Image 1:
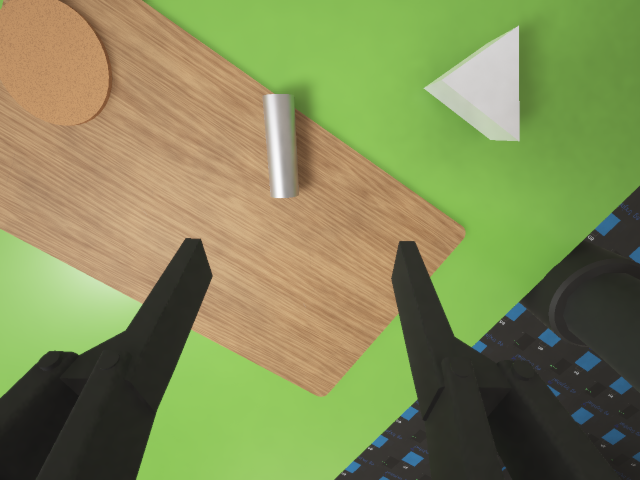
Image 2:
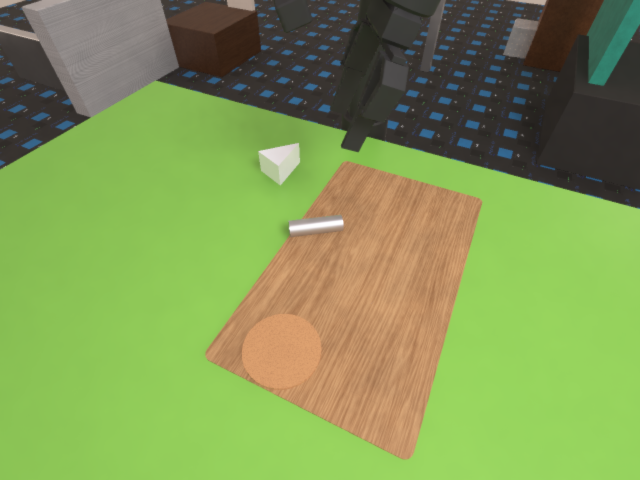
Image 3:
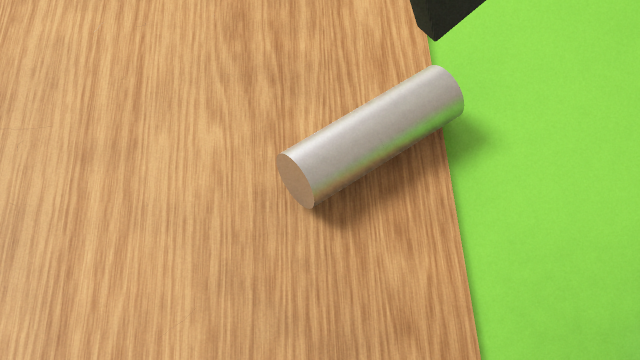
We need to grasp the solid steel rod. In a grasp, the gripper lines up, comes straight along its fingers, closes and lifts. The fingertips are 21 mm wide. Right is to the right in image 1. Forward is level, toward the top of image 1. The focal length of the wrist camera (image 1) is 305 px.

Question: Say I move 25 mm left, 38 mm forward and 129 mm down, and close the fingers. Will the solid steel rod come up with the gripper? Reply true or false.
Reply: true

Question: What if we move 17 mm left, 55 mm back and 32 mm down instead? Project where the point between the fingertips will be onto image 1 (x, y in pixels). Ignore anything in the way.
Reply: (276, 326)

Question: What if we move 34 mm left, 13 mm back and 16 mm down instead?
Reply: (232, 270)

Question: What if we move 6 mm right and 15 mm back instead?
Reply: (316, 292)

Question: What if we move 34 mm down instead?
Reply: (306, 233)

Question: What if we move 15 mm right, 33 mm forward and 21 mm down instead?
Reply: (337, 171)

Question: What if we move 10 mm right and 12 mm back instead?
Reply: (324, 286)

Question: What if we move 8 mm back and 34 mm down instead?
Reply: (306, 247)

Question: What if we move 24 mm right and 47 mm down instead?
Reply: (351, 226)
